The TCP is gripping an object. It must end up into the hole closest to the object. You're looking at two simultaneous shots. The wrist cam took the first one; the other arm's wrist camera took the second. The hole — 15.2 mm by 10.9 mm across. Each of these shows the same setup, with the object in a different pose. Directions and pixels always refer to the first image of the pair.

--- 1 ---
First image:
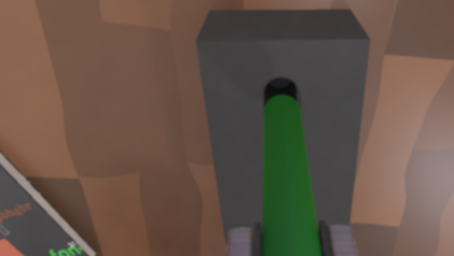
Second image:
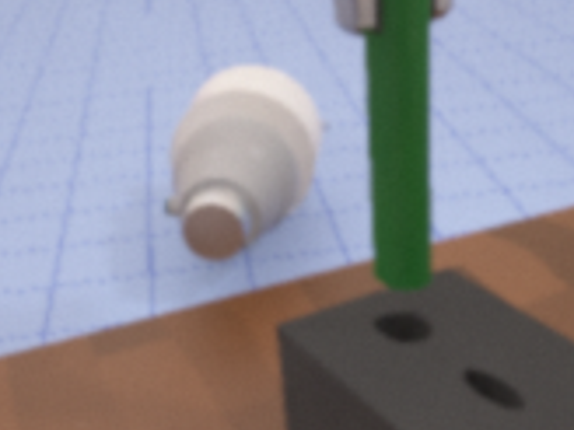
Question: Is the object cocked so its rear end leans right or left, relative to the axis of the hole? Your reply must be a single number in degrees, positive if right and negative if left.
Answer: 0
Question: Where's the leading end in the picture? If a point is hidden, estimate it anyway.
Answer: (282, 120)

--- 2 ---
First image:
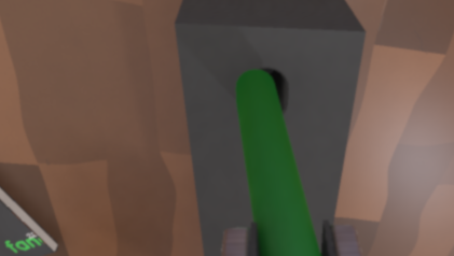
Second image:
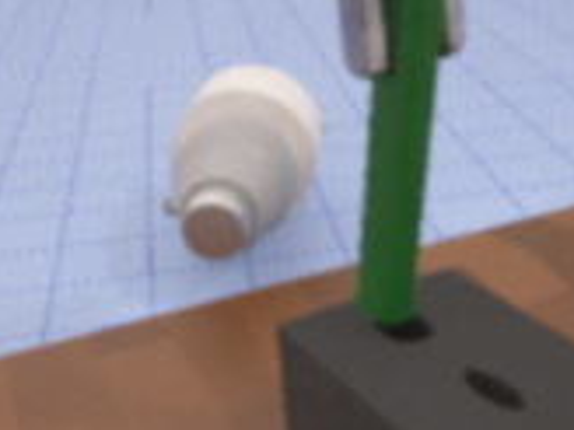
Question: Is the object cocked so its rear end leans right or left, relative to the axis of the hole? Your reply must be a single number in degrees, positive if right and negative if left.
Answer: 4
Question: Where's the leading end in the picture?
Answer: (255, 95)

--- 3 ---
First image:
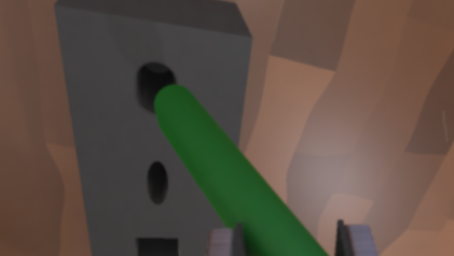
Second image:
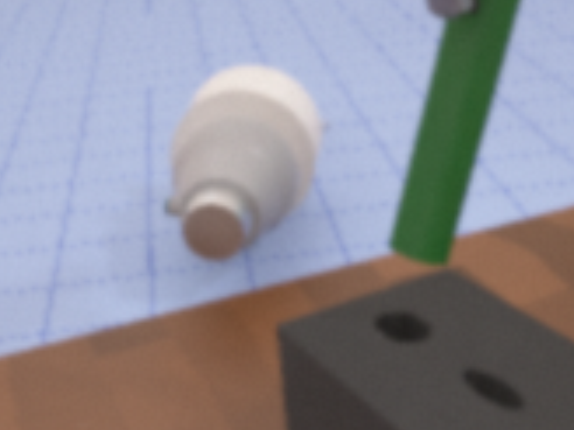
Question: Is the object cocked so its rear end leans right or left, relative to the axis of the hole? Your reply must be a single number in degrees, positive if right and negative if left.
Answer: 18
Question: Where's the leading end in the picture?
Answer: (176, 111)

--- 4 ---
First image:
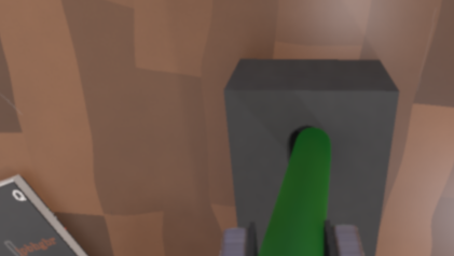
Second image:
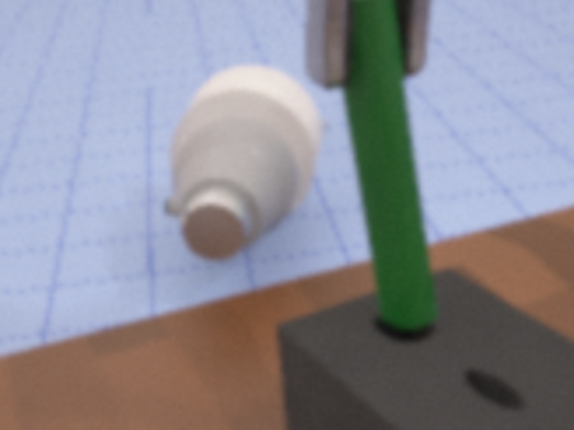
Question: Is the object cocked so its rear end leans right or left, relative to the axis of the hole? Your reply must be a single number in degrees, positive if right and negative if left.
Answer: -4
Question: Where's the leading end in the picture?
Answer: (313, 152)

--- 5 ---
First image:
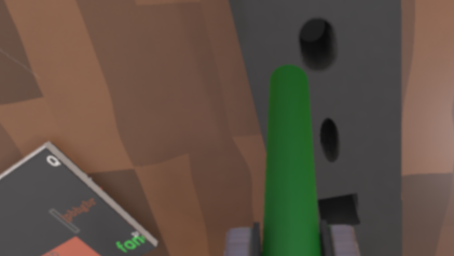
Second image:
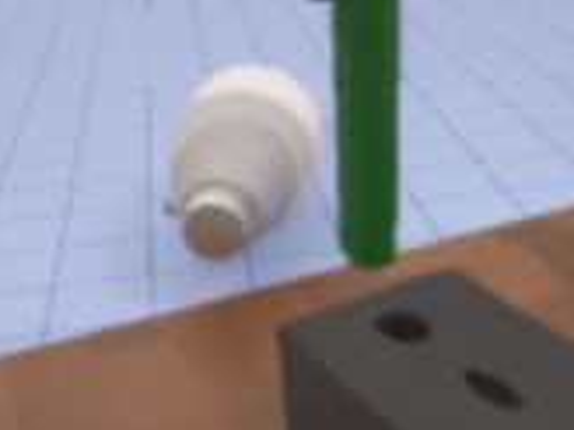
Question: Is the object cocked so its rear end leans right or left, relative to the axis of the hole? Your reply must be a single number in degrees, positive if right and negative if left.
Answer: -4
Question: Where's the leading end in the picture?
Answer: (289, 90)

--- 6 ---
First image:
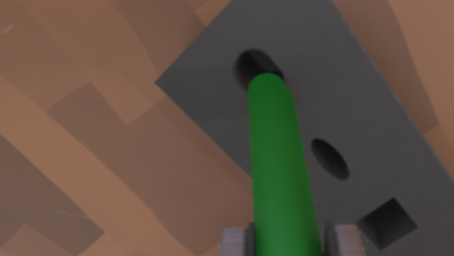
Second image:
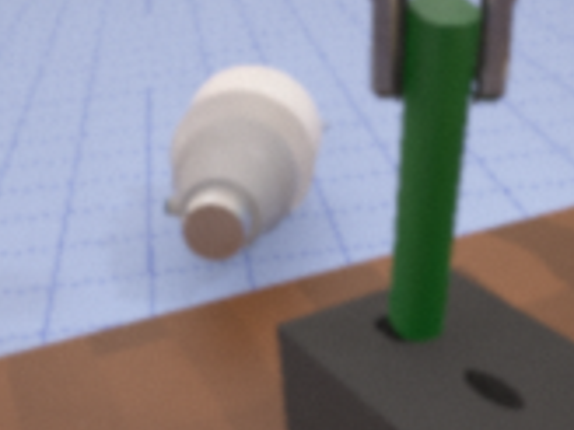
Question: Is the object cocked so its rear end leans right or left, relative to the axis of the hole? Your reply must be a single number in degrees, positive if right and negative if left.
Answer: 8
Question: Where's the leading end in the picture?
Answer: (271, 98)
